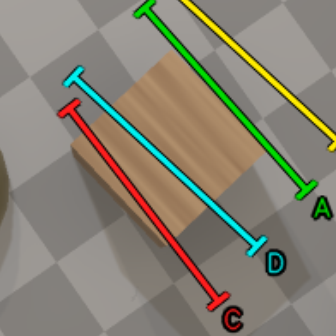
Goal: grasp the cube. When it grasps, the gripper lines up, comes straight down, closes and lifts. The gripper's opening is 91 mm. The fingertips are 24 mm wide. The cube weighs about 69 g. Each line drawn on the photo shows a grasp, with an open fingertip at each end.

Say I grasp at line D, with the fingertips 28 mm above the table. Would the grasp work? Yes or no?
Yes
